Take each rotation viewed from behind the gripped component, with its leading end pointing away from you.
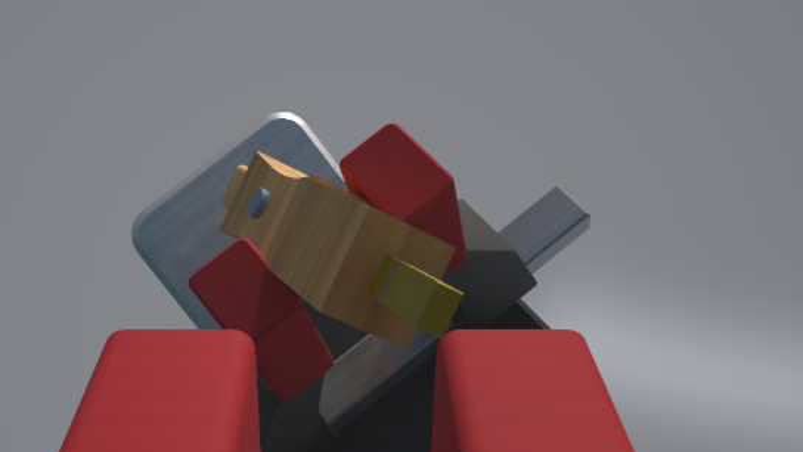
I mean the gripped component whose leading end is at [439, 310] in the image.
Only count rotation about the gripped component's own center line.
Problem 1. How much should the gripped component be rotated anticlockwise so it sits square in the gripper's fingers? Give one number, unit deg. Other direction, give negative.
+28

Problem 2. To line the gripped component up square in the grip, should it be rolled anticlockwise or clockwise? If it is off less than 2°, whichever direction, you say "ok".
Anticlockwise
